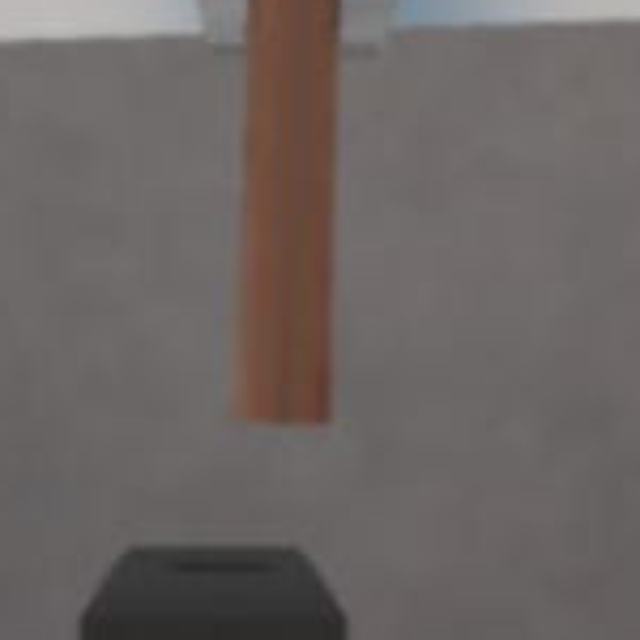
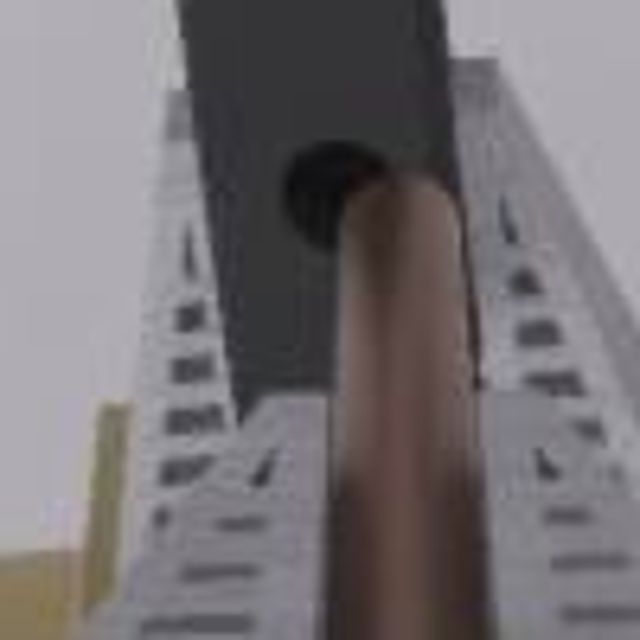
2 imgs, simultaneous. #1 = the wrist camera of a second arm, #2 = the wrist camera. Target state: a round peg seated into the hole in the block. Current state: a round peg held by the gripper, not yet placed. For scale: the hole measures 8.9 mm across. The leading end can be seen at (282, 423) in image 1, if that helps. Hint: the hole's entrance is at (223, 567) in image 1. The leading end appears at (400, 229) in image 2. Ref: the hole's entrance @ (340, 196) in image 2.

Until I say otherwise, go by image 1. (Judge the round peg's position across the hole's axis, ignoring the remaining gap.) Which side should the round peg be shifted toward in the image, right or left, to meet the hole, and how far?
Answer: Left, 5 mm
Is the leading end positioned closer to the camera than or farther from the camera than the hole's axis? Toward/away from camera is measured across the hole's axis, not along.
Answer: farther
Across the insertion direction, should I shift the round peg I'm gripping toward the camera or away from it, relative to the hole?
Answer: I should shift it toward the camera.
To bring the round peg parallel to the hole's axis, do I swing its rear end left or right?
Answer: left
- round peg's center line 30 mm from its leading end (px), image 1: (292, 73)
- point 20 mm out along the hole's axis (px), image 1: (223, 324)
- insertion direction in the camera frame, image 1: [0.00, 0.99, -0.12]
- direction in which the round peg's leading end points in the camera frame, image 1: [-0.03, 0.99, -0.11]
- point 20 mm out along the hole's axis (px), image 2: (325, 323)
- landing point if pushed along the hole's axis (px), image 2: (404, 160)
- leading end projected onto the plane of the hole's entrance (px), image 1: (283, 564)
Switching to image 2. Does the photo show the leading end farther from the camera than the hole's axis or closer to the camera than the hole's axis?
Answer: closer
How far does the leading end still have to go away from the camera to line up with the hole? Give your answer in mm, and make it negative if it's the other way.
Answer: 3
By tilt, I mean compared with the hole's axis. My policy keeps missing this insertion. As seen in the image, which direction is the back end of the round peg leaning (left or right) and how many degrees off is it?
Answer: Right, 2 degrees
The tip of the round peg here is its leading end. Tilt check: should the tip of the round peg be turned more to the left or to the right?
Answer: right
